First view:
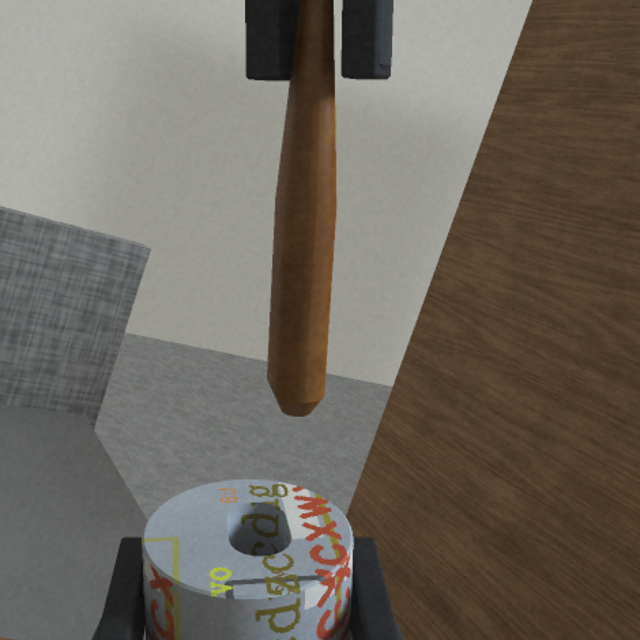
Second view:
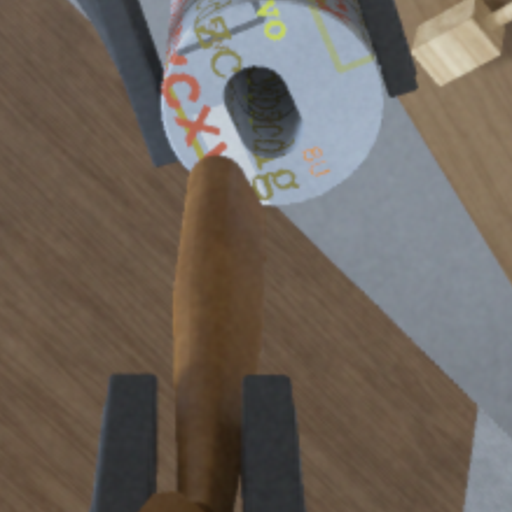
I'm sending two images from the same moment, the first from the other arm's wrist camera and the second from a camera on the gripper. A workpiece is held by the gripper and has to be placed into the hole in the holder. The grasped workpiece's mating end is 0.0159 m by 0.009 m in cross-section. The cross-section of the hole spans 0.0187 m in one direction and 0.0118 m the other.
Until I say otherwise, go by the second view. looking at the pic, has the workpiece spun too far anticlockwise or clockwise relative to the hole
anticlockwise
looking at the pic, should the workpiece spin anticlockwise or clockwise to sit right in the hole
clockwise
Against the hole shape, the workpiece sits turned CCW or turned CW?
CCW
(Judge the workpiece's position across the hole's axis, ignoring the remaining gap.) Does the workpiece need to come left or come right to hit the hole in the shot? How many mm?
Right, 7 mm
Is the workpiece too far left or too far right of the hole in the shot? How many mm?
Left, 7 mm
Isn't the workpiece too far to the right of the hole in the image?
No
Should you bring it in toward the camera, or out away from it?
In toward the camera
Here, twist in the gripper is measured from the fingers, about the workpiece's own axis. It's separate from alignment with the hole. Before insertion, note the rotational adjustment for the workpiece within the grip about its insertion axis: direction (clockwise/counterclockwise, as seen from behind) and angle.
Clockwise, 28°
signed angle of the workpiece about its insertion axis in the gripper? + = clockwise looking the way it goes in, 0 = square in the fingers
-28°
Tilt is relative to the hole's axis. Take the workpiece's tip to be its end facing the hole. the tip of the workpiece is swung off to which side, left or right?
right
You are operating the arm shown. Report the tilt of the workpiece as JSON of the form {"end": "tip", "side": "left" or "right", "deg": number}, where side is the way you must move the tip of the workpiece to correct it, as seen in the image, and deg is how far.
{"end": "tip", "side": "left", "deg": 2}
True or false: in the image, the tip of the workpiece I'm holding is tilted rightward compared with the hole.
True
